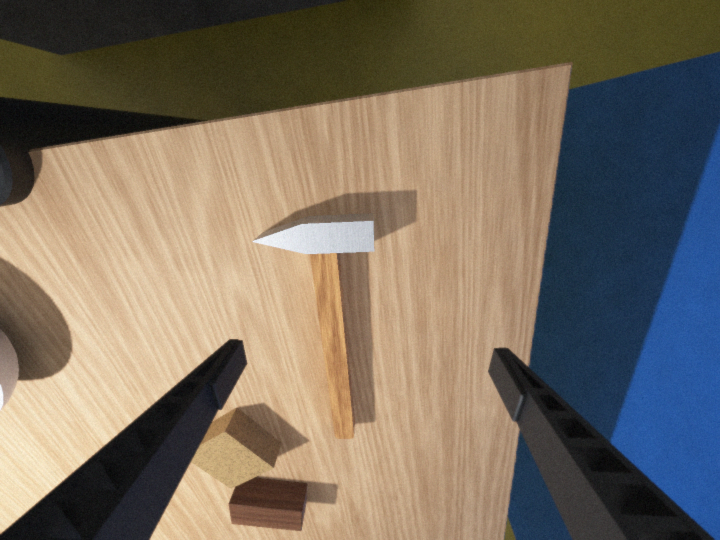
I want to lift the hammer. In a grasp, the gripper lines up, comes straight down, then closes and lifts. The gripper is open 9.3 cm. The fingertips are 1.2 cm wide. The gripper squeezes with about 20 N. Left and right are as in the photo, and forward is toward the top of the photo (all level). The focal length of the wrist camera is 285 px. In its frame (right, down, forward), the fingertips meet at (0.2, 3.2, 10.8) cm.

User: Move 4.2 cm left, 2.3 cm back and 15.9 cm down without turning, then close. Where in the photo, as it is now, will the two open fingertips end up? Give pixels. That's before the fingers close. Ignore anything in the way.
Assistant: (274, 253) and (374, 255)

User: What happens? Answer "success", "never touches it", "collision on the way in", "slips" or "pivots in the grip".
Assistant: success

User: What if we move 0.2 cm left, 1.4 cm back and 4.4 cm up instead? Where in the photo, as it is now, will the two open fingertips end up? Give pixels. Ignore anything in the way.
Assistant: (180, 504) and (535, 522)

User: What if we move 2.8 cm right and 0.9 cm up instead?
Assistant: (314, 369) and (583, 379)

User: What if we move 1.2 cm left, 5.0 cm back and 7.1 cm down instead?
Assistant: (282, 339) and (418, 343)

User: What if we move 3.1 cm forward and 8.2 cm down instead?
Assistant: (291, 218) and (447, 221)
